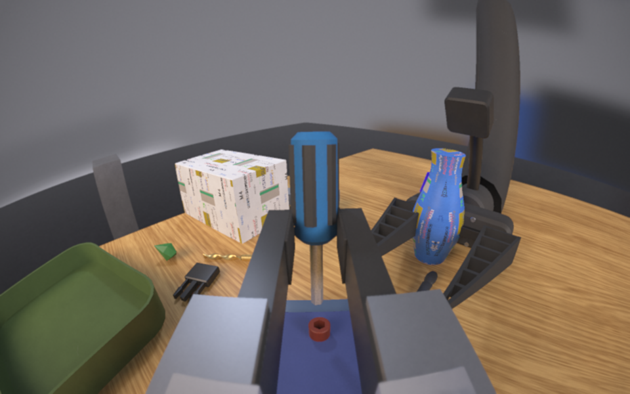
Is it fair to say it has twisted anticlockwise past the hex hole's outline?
No
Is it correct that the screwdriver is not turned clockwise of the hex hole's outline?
No
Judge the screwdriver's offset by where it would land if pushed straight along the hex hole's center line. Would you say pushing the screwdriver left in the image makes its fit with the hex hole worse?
Yes
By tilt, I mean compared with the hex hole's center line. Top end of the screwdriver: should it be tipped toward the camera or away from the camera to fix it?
toward
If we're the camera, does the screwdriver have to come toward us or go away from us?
toward us
